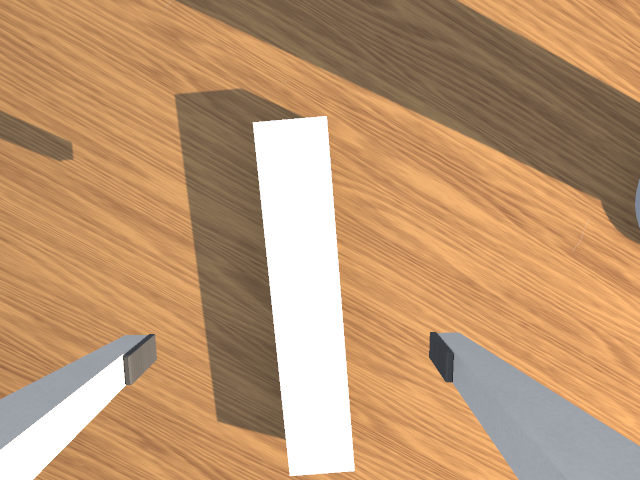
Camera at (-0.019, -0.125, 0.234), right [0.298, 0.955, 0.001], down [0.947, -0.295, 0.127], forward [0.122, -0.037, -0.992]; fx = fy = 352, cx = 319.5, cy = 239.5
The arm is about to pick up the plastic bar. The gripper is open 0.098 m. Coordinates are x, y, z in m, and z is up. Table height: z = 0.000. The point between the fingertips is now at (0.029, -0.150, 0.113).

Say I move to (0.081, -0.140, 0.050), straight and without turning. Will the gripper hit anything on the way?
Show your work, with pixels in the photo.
Path of the gripper's tip: (292, 345) to (348, 376)
Height above the table: 0.113 m to 0.050 m
Nothing is in the way.
Answer: No.
